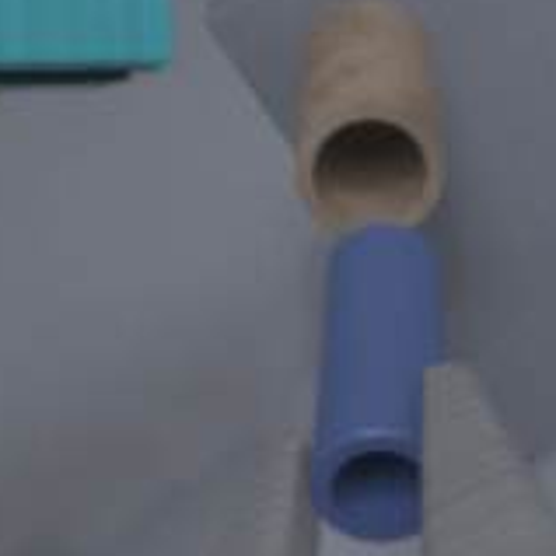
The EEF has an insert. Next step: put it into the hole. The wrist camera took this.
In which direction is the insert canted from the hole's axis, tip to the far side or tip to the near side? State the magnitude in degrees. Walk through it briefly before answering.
Tip at [384, 273]
20 mm back along its center line: [381, 418]
If it were straight, that would be at [388, 405]
The difference has a component of 12.7 px to the far side
At about 10.03 px/mm, that's 12.7 / 10.03 = 1.3 mm
Its back end leans asin(1.3 / 20) = 4° that way, so its tip points to the near side
Answer: 4 degrees to the near side
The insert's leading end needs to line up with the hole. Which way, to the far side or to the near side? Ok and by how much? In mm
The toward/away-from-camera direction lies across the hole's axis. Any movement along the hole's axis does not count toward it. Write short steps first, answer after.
Tip at [384, 273], hole at [369, 171]
Gap along the axis ≈ 23.4 mm
Pushed straight in, it lands at [380, 158]
Its miss has a component of 13.3 px to the near side
Scale that way ≈ 7.84 px/mm
Offset = 13.3 / 7.84 = 1.7 mm
Answer: 1.7 mm to the far side
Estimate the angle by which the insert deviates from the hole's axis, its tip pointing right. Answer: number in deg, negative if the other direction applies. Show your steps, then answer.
Tip at [384, 273]
20 mm back along its center line: [381, 418]
If it were straight, that would be at [388, 405]
The difference has a component of 7.1 px left
At about 11.64 px/mm, that's 7.1 / 11.64 = 0.6 mm
Its back end leans asin(0.6 / 20) = 2° that way, so its tip points right
Answer: 2
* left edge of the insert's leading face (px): [326, 273]
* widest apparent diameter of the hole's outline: 116 px
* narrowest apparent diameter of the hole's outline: 104 px
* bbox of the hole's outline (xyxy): [312, 119, 427, 223]
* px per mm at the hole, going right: 8.7
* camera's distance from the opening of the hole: 17.0 cm
